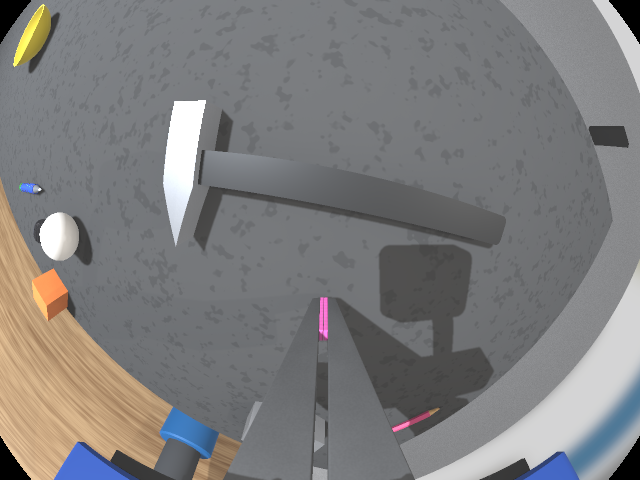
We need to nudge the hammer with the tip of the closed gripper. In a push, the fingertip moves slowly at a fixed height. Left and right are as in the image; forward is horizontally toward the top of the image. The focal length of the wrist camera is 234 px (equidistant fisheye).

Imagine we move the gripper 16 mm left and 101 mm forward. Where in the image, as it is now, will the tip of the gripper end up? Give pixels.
(292, 122)

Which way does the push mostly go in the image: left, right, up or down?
up

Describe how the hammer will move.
It slides, and turns counterclockwise by about 40° (seen from above).
